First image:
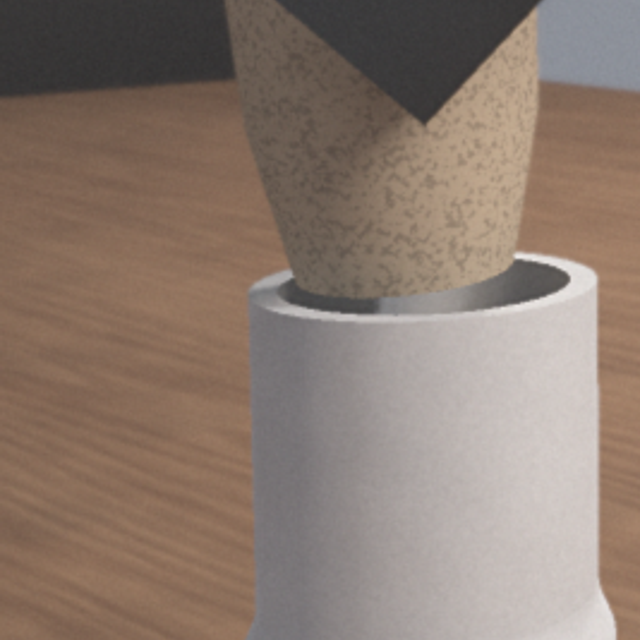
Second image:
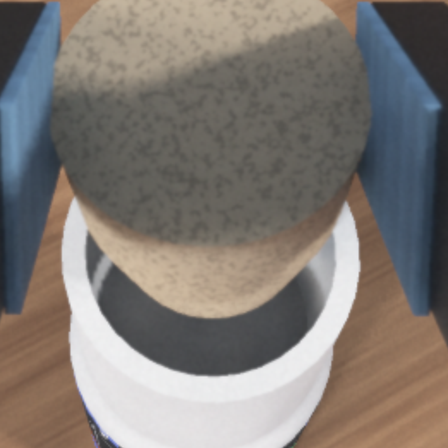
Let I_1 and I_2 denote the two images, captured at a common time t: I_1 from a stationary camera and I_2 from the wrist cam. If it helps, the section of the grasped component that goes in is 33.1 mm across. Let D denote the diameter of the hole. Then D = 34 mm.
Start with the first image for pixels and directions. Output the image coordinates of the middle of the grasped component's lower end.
[406, 268]
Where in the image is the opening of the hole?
[426, 283]
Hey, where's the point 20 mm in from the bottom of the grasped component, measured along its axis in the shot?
[393, 104]
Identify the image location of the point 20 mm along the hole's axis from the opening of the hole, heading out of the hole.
[424, 118]
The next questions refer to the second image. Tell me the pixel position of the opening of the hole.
[210, 248]
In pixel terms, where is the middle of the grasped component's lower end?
[211, 226]
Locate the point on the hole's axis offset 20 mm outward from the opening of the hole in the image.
[216, 196]
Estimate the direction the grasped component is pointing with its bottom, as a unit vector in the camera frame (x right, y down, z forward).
[0.04, 0.55, 0.83]
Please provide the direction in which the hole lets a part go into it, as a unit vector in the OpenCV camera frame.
[0.00, 0.50, 0.87]
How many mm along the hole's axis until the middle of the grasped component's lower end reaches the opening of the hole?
2 mm
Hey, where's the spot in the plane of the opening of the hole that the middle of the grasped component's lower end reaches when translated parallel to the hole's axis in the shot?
[211, 231]
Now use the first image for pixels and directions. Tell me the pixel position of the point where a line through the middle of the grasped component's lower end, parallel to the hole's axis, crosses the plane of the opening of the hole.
[406, 284]
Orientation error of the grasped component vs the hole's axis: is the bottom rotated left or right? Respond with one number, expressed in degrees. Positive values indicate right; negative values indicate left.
+3
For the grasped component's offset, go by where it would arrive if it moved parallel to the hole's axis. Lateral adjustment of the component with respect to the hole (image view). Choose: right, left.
Right
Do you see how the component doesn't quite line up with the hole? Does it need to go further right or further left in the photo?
It needs to go further right.
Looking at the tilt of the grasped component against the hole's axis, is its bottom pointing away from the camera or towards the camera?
Away
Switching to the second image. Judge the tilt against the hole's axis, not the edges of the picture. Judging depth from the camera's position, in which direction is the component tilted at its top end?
Away from the camera's position
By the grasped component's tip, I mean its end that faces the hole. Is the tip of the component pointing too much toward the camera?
Yes
